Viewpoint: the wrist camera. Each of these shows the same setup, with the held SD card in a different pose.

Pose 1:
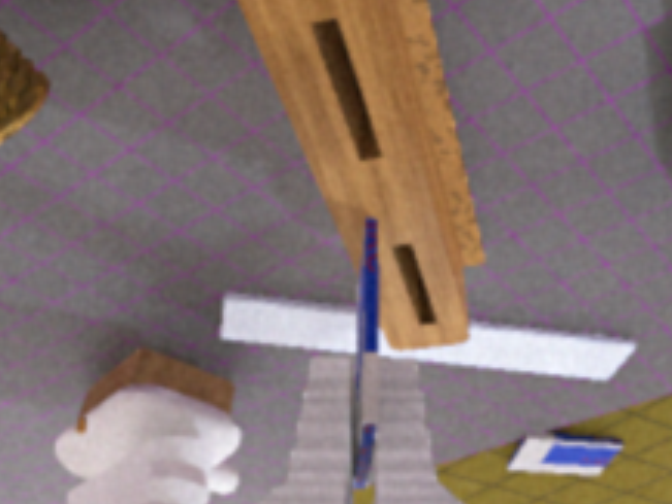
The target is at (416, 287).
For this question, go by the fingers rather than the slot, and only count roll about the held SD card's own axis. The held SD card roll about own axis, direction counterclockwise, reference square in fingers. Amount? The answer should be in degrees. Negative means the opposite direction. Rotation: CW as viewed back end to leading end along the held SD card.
-4.8
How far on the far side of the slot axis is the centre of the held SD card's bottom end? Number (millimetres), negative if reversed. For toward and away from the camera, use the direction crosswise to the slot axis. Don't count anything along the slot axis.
-8.8
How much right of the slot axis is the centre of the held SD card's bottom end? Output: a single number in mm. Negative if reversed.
-8.6
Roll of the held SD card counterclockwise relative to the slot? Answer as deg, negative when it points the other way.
-17.8
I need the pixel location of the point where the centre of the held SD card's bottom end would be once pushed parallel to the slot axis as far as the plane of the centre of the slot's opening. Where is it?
(367, 258)

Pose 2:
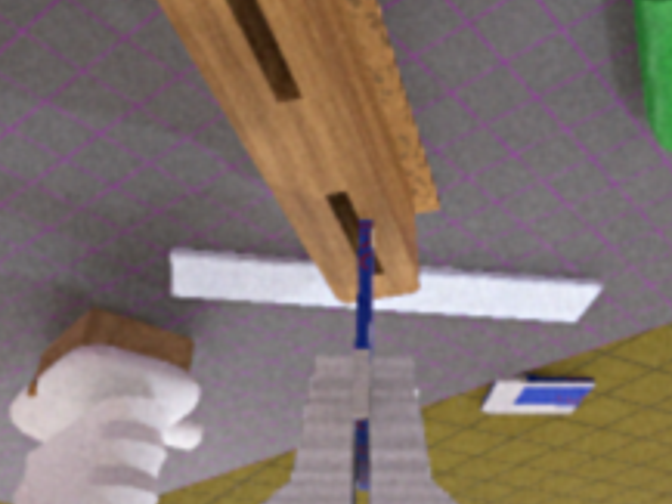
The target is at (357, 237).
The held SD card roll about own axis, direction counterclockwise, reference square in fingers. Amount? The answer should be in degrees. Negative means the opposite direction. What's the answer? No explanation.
0.0
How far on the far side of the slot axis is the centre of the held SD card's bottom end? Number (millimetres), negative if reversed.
5.2
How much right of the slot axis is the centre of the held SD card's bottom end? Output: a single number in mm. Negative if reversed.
1.6
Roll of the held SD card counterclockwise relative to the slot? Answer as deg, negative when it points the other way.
-13.9
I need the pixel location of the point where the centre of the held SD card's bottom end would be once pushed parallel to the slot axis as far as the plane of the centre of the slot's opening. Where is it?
(367, 254)

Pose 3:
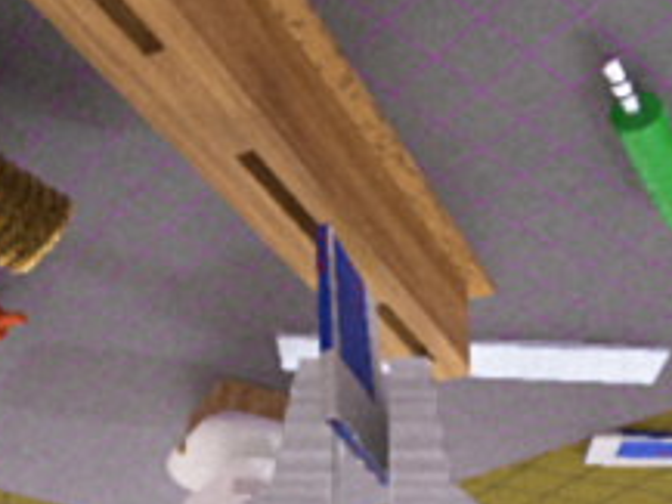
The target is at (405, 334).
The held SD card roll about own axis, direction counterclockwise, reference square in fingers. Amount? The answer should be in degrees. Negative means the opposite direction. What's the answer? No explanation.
18.6
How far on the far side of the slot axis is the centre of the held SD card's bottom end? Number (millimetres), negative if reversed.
-28.1
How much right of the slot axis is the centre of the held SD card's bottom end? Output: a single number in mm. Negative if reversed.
-11.6
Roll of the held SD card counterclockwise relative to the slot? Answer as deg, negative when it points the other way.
-7.0
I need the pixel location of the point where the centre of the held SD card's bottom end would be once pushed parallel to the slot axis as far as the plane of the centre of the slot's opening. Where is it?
(348, 252)

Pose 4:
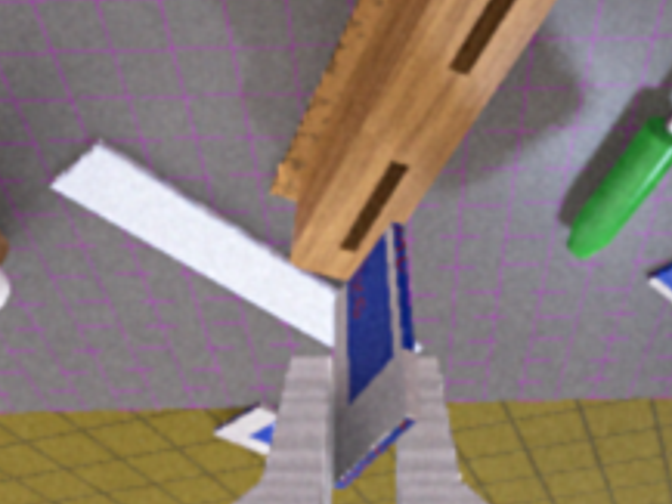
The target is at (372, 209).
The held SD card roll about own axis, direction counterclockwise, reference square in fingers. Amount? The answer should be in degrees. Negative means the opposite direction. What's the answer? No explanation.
-26.3
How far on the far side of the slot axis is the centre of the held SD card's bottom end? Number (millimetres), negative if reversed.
2.4
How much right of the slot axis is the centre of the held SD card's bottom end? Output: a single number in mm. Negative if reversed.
-1.1
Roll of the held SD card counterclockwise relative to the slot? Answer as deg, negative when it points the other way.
-2.9
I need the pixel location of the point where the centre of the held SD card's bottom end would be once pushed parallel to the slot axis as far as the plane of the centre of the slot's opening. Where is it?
(366, 218)

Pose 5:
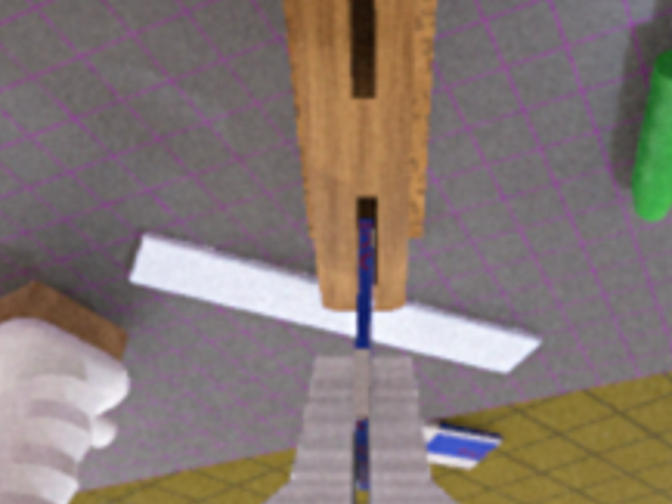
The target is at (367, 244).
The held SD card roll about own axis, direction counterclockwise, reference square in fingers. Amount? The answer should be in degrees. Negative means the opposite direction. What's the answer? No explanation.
0.0
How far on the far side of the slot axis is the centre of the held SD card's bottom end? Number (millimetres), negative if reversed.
0.0
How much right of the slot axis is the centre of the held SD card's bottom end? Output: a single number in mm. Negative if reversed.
0.0
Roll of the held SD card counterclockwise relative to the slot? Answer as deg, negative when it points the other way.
0.0
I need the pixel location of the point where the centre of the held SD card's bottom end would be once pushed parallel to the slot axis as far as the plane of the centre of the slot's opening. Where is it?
(367, 244)

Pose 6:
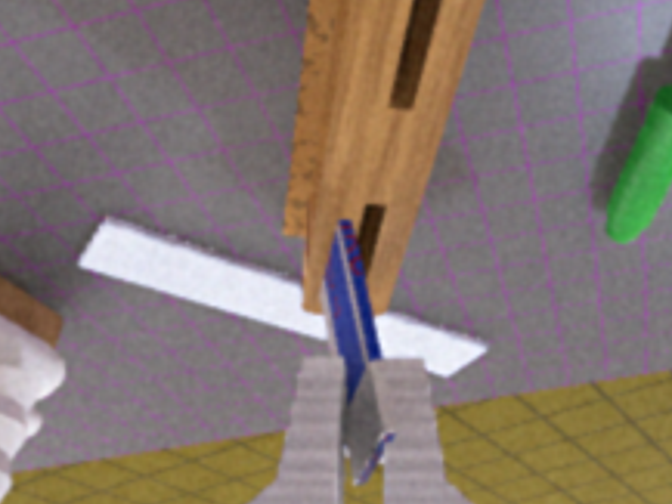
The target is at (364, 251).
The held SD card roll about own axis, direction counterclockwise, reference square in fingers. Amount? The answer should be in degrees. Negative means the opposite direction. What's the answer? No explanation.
-11.3
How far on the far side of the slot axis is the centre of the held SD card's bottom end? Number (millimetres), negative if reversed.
-1.7
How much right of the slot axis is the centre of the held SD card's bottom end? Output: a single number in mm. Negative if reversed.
-5.2
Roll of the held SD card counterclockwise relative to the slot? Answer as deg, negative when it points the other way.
-0.8
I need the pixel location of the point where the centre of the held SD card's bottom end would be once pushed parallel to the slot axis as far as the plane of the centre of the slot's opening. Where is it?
(334, 245)

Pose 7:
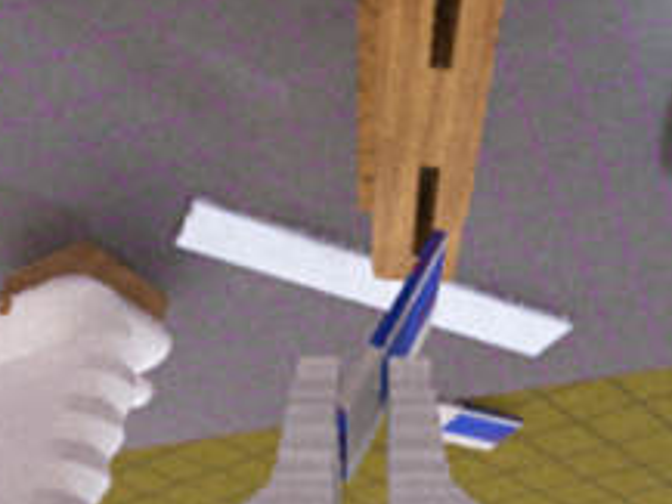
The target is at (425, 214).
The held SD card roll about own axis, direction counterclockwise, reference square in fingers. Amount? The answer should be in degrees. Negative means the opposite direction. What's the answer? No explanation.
-2.0
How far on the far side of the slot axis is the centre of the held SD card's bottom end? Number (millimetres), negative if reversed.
1.7
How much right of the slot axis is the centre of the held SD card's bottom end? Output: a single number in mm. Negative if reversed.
1.7
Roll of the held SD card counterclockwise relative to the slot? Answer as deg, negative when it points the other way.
0.0
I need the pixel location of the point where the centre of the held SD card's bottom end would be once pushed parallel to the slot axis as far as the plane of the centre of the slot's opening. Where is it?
(434, 220)

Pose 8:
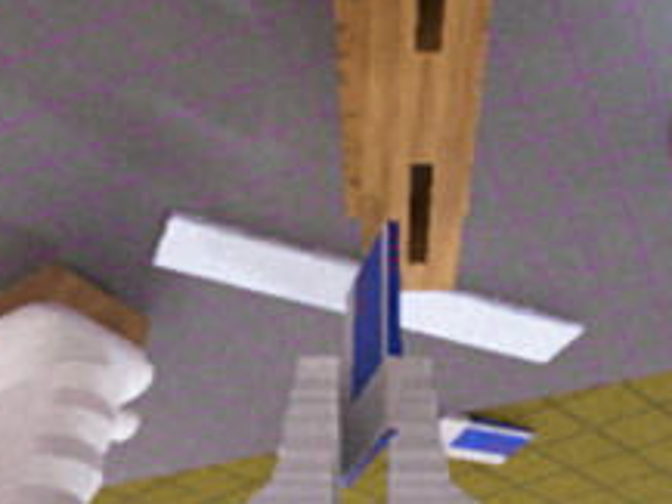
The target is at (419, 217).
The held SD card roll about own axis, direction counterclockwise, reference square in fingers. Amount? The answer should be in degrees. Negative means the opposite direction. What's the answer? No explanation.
-18.1
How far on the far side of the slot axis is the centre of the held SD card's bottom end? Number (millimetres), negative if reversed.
9.0
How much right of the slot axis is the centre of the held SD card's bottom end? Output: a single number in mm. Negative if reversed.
-8.3
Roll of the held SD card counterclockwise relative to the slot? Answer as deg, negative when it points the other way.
-18.1
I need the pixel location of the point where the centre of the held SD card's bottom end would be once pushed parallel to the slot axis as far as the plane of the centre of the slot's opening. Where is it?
(370, 251)
